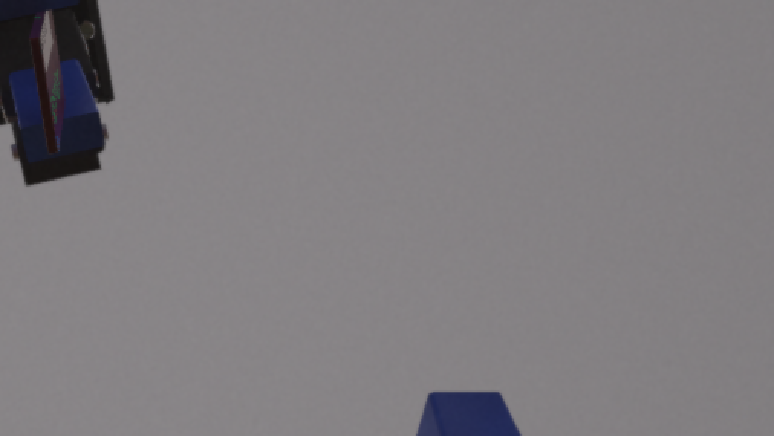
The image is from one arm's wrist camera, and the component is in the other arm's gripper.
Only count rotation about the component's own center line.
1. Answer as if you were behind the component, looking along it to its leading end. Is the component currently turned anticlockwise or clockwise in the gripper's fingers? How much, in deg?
anticlockwise, 2°
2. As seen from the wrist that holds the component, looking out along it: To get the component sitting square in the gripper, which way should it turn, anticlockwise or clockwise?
clockwise
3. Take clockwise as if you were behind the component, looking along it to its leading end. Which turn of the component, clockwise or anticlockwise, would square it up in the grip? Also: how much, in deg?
clockwise, 2°
